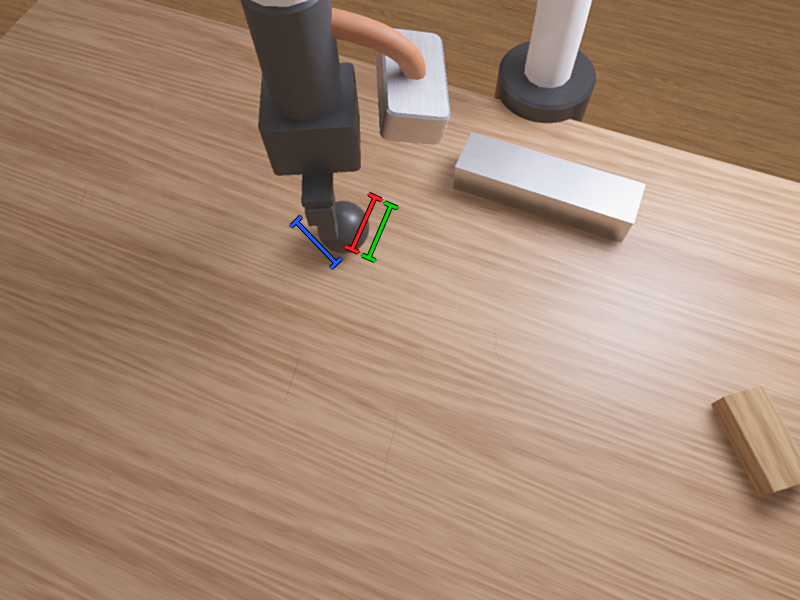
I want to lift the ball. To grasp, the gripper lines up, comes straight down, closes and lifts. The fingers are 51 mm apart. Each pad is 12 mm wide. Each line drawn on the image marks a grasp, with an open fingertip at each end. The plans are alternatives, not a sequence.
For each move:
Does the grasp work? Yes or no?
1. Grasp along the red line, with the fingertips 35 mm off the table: No
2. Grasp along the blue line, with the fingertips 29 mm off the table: No
